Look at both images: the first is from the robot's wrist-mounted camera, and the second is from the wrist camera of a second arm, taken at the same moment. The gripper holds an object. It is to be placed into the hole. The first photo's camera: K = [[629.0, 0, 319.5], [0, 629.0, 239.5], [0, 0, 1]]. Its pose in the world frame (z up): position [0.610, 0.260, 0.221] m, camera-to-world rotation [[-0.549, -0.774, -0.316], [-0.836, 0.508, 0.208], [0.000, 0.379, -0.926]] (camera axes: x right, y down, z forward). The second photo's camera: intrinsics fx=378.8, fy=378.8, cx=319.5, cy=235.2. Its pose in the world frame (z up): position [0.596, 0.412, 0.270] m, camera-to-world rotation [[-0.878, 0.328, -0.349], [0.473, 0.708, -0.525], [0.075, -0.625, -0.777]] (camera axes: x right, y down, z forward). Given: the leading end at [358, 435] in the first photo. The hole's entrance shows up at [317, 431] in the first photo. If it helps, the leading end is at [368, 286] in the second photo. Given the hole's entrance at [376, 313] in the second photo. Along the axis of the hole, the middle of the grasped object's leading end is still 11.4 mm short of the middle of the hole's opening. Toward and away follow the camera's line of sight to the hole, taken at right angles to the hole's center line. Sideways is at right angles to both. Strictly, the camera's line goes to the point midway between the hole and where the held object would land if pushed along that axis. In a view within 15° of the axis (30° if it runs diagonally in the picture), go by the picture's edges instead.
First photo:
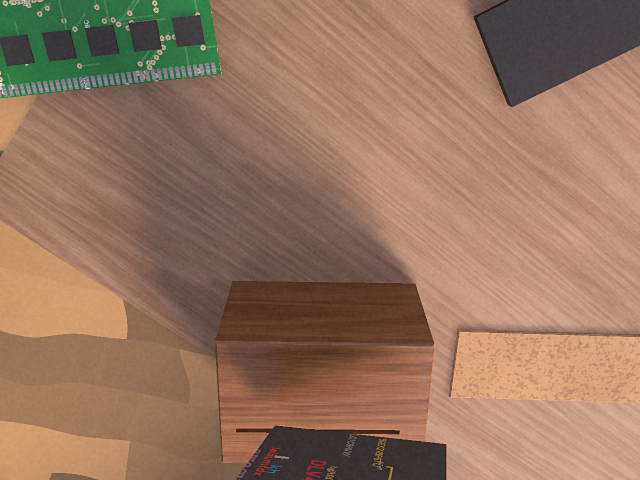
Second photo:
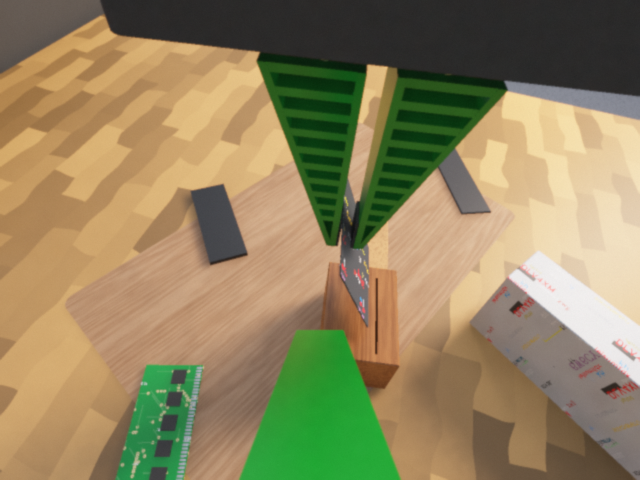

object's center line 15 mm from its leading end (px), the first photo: [351, 455]
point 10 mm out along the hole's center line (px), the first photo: [317, 452]
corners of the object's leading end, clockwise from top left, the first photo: [279, 425], [441, 443], [441, 446], [279, 428]
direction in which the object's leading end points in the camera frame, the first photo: [0.20, -0.08, 0.98]
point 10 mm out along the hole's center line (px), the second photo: [379, 306]
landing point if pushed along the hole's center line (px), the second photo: [365, 294]
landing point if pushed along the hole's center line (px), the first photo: [356, 412]
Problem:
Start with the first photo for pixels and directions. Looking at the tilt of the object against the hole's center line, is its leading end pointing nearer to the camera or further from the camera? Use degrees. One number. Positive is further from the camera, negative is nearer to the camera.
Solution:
18
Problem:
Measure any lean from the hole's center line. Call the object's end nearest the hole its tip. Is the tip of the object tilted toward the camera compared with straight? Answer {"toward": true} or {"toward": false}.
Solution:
{"toward": false}
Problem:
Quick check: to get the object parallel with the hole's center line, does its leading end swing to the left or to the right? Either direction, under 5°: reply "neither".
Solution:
left
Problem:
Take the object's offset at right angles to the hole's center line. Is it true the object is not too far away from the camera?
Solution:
Yes
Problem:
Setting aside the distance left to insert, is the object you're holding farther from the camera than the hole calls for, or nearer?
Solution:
Nearer
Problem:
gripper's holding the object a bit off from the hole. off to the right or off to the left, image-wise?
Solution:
to the right
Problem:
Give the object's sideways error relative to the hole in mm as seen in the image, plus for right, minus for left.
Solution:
+13.1 mm
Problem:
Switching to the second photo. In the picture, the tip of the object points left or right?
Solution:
right
